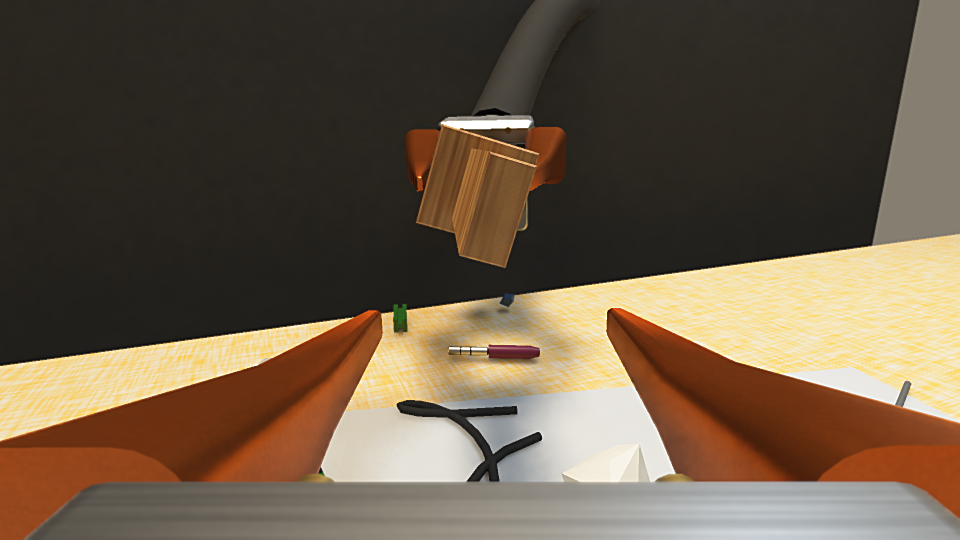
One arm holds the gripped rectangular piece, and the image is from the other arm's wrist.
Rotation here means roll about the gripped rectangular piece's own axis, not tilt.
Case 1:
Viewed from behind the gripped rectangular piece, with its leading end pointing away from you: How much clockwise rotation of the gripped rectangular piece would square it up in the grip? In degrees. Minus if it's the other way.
17.3
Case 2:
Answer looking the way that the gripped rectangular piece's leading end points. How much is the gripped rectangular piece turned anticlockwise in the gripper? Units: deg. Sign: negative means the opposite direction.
17.3
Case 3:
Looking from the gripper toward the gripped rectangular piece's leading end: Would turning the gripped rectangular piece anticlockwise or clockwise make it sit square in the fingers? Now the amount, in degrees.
clockwise, 17.3 deg
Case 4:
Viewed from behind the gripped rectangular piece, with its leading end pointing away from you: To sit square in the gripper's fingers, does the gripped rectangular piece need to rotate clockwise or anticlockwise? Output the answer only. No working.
clockwise
